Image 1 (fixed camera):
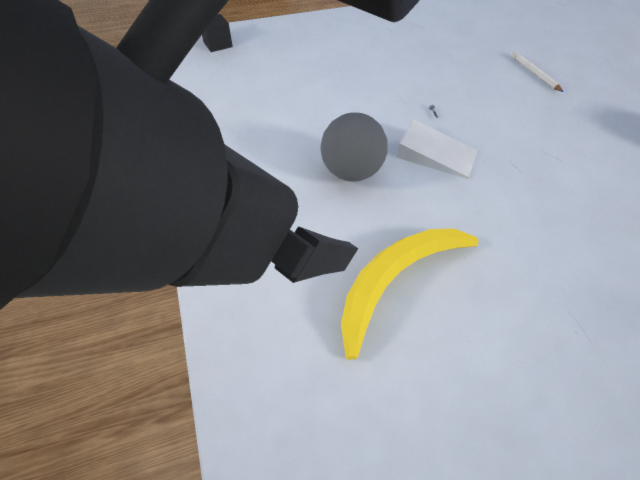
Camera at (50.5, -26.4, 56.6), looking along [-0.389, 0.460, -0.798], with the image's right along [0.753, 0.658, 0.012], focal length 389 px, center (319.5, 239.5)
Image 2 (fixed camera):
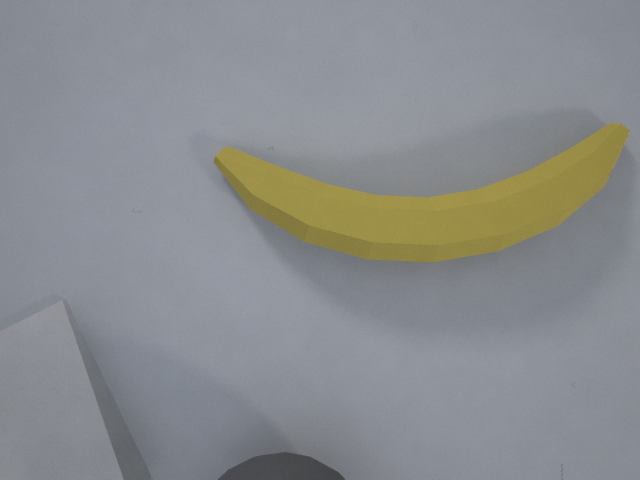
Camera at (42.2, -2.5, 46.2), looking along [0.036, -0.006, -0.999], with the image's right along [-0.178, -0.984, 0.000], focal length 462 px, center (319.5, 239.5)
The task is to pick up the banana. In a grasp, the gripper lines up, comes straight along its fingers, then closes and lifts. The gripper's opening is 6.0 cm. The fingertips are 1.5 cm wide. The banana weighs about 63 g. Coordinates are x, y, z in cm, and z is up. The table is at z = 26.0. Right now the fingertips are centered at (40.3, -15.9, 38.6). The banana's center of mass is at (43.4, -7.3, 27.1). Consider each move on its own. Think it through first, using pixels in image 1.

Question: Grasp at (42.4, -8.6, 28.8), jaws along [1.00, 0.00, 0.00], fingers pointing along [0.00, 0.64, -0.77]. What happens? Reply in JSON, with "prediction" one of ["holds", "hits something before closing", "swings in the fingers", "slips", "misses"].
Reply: Open fingertips: (353, 243) and (410, 281)
Their height above the table: 2.8 cm
Way in: clear.
The fingers overlap it by 0.1 cm from their tips.
They meet a corner or a slope.
That's too steep for friction to hold.
Answer: {"prediction": "slips"}

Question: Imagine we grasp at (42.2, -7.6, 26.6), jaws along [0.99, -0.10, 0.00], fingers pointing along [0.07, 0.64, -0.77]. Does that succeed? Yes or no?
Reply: Open fingertips: (359, 247) and (408, 287)
Their height above the table: 0.6 cm
Way in: clear.
The fingers overlap it by 2.9 cm from their tips.
Width at the pads: 2.7 cm
Once gripped, the pads press on it head-on.
Weight: about 63 g
Center of mass: (396, 269)
The pads can hold that.
Answer: Yes
